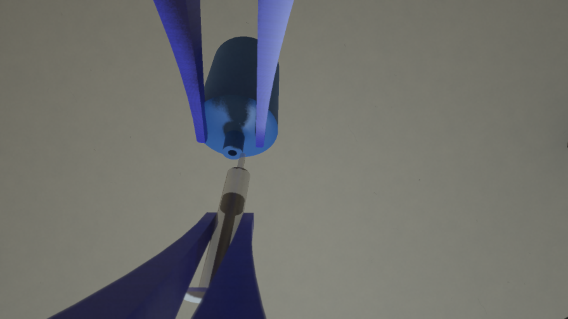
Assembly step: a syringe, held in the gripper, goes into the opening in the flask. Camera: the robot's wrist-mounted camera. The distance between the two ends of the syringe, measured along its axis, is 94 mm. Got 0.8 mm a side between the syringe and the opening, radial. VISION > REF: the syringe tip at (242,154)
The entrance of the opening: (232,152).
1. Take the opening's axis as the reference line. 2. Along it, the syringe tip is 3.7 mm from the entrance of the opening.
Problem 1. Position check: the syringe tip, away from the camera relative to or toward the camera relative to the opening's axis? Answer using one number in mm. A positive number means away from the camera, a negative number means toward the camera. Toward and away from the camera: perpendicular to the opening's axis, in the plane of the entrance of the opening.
-4.0

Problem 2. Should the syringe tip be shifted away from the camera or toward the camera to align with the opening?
Away

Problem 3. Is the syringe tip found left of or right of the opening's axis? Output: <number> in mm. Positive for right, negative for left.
6.2

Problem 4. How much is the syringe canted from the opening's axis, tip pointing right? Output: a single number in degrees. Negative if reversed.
3

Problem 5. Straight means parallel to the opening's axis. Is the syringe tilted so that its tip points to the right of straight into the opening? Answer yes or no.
yes
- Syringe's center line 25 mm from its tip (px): (235,188)
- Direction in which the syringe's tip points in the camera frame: [0.04, -0.72, 0.70]
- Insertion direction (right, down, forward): [0.00, -0.75, 0.66]
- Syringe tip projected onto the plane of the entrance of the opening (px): (243,150)
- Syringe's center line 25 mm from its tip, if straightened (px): (238,189)
